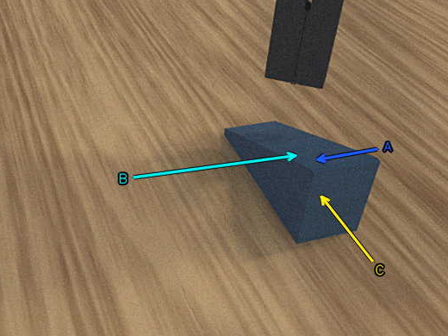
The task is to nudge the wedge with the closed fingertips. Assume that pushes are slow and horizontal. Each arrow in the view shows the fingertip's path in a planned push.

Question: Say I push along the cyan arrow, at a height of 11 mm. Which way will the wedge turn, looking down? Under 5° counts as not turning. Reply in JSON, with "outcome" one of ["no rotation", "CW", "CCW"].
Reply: {"outcome": "CW"}
